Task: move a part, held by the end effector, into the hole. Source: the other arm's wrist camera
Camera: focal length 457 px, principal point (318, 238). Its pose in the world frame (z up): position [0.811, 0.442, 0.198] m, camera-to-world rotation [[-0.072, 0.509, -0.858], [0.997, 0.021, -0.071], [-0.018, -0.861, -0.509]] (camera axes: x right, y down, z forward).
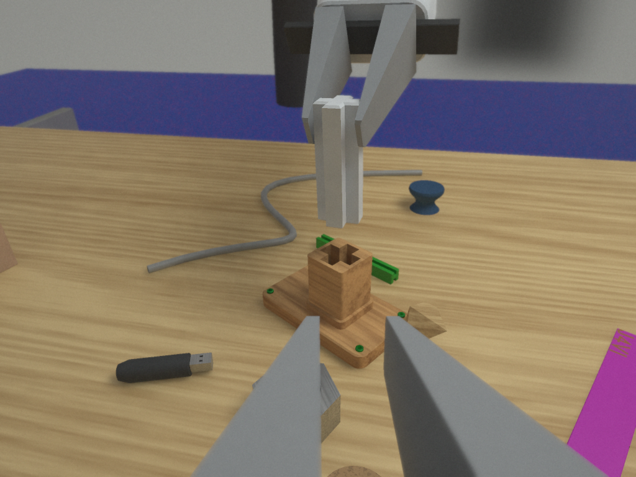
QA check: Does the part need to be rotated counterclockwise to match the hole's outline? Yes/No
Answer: No

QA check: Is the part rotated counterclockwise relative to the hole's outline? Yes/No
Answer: Yes

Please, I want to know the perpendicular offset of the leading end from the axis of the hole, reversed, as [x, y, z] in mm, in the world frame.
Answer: [1.3, -0.1, 0.0]

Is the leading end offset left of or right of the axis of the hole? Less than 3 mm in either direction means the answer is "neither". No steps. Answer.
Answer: neither

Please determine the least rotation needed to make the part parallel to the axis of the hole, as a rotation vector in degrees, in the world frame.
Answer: [-1, 1, 0]

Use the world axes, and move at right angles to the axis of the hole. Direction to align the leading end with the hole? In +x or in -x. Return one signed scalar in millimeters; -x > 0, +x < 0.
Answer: -1

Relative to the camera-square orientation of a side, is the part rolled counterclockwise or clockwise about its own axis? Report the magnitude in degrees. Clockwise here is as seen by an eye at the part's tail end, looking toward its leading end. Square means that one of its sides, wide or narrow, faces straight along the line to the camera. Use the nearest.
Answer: Clockwise, 17 degrees
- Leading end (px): (340, 219)
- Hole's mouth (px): (339, 254)
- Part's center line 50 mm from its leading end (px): (338, 134)

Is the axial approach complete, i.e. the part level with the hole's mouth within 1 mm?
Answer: No
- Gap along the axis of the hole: 23 mm
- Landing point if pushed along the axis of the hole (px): (340, 253)
